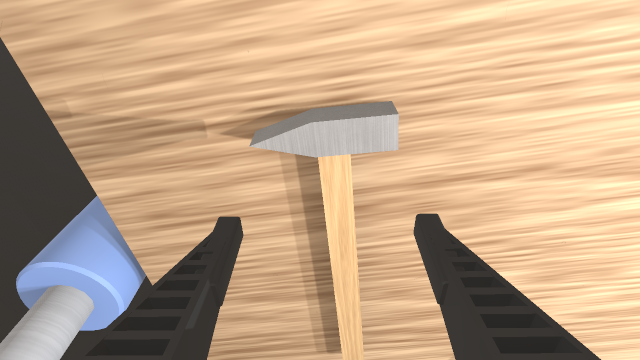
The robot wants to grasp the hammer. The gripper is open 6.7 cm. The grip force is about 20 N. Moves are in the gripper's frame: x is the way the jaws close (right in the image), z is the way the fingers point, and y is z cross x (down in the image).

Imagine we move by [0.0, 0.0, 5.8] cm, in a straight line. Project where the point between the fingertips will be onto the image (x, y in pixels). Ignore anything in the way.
[326, 156]

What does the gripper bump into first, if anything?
Nothing

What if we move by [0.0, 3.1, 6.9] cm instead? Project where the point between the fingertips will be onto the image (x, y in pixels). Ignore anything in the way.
[327, 193]

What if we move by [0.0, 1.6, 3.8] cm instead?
[327, 203]

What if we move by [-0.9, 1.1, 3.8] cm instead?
[308, 195]
